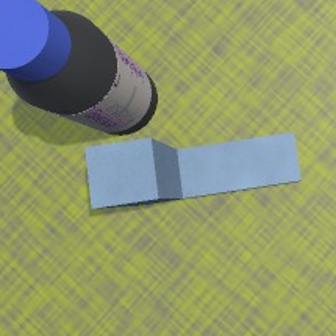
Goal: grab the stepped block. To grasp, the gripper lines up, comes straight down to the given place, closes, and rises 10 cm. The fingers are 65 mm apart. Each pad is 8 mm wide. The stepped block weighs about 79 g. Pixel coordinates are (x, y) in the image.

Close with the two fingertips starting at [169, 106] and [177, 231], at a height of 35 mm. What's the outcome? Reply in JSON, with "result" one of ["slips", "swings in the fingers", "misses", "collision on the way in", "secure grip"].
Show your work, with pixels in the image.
Way in: clear.
The fingers overlap it by 36 mm from their tips.
Width at the pads: 27 mm
Once gripped, the pads press on it head-on.
Weight: about 79 g
Center of mass: [179, 172], 2 mm horizontally from the middle of where it's gripped
The pads can hold that.
Answer: {"result": "secure grip"}
